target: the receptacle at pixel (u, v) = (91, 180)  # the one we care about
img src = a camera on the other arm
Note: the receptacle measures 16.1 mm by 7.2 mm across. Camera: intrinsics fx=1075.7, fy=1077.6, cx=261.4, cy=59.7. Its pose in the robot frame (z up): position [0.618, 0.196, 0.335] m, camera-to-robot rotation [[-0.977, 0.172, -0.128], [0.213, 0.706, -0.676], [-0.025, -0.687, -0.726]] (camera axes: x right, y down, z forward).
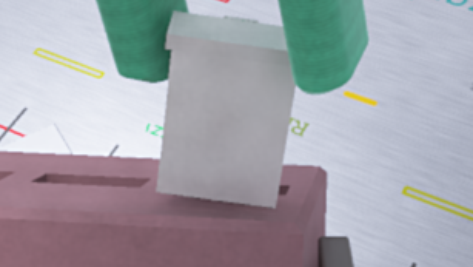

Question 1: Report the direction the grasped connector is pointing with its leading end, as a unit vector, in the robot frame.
[0.23, 0.31, -0.92]

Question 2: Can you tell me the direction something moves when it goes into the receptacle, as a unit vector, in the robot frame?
[0.19, 0.65, -0.74]

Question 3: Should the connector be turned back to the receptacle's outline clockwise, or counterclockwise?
clockwise

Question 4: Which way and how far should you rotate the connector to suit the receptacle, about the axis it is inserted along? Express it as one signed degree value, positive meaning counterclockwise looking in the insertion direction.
-7°

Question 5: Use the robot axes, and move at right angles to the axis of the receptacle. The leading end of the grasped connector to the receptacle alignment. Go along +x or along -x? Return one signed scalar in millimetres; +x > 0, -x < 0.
16.4

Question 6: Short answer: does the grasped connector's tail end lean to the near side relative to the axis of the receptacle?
Yes

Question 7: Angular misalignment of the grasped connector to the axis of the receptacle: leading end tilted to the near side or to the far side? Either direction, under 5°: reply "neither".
Far side

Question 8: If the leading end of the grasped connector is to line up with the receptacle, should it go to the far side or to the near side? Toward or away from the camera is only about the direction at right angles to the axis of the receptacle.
Far side

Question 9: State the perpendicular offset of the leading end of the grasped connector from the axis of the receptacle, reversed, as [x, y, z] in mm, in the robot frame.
[16.4, -14.6, -8.7]

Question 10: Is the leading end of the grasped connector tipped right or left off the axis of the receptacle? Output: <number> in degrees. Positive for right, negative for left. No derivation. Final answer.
-4

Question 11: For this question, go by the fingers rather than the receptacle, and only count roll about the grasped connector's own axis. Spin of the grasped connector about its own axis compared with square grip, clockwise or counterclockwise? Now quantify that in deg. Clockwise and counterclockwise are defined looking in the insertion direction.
20° counterclockwise
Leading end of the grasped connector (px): [217, 188]
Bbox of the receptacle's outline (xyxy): [29, 173, 151, 187]
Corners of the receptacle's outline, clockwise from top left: [29, 182], [46, 173], [151, 178], [139, 187]
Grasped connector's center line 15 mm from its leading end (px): [231, 88]
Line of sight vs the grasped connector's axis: 58°
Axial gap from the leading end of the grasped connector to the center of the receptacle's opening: 2.1 mm
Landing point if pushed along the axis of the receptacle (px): [217, 203]
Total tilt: 22°
